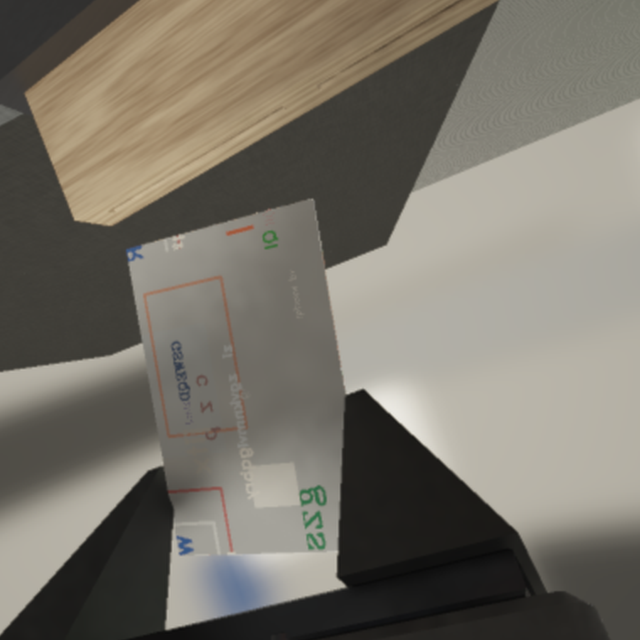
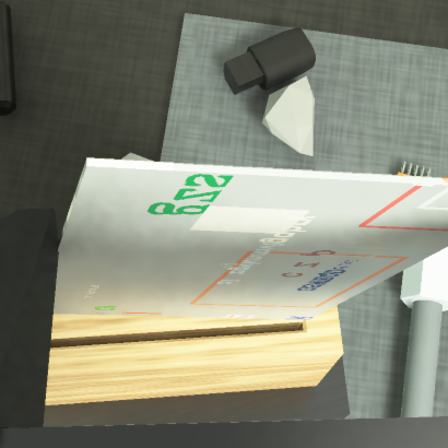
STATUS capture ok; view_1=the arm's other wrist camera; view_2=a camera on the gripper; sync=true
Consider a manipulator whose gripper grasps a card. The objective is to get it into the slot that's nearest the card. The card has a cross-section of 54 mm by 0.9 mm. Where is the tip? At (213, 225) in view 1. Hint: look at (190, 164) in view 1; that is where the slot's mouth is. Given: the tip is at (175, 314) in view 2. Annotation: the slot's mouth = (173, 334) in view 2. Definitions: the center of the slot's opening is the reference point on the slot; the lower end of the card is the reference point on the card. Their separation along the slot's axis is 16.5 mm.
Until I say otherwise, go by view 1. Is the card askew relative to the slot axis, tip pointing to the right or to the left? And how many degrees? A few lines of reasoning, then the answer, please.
Tip at (213, 225)
50 mm back along its center line: (246, 416)
If it were straight, that would be at (283, 406)
The difference has a component of 38.1 px to the left
At about 3.88 px/mm, that's 38.1 / 3.88 = 9.8 mm
Its back end leans asin(9.8 / 50) = 11° that way, so its tip points to the right
Final answer: 11° right
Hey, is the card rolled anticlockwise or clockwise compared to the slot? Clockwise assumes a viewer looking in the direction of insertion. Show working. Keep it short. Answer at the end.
Across its tip, its midline runs from (131, 248) to (307, 199)
Matched to the slot, that would run from (134, 248) to (305, 198)
So it's rolled about 3° clockwise
Final answer: clockwise
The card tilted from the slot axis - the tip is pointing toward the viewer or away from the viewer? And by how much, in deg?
0°
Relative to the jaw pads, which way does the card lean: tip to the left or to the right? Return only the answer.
right
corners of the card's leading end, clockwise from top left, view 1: (130, 247), (306, 199), (307, 200), (132, 248)
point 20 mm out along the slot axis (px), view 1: (219, 238)
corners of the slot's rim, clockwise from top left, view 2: (45, 338), (300, 321), (301, 329), (45, 347)
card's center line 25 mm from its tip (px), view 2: (205, 288)
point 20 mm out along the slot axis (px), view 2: (175, 309)
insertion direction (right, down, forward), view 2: [-0.02, 0.32, 0.95]
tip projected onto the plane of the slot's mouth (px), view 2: (174, 334)
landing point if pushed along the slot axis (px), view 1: (190, 164)
